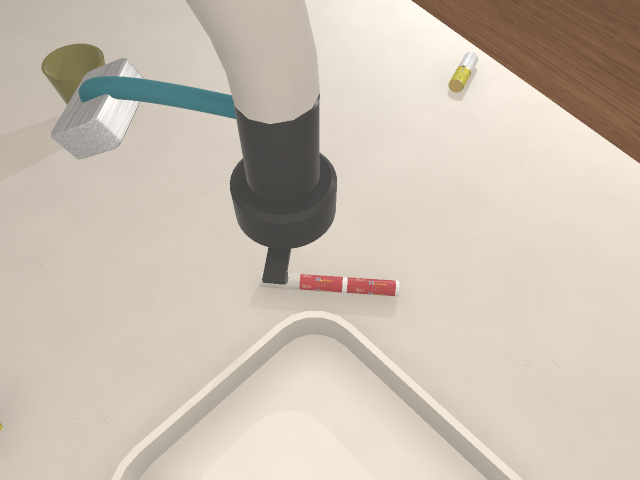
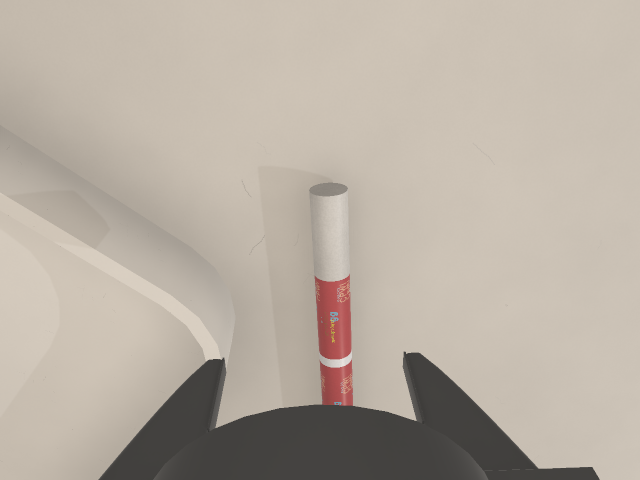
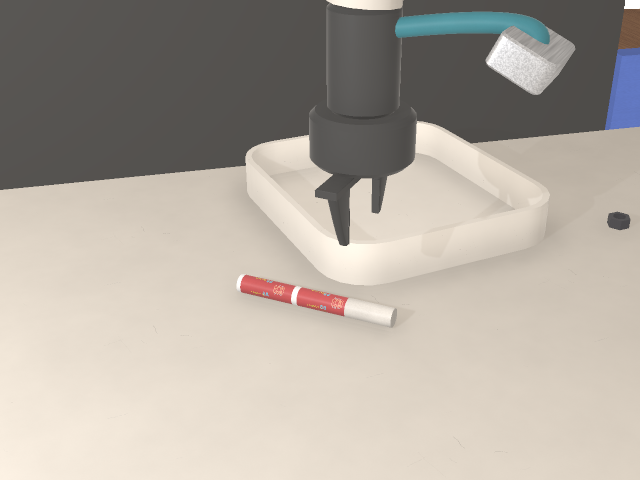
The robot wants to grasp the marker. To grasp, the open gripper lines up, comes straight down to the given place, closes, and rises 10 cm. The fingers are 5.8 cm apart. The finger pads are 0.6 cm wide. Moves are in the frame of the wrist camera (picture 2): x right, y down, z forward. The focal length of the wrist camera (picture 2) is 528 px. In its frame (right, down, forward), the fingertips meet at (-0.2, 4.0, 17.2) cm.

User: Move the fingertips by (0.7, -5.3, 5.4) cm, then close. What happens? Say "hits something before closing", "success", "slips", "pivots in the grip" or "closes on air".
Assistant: success

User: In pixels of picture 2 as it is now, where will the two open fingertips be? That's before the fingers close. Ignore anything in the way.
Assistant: (265, 210) and (400, 206)

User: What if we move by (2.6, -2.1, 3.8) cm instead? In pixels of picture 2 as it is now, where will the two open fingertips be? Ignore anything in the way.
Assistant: (306, 288) and (452, 284)

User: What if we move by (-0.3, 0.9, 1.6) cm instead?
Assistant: (226, 381) and (388, 375)
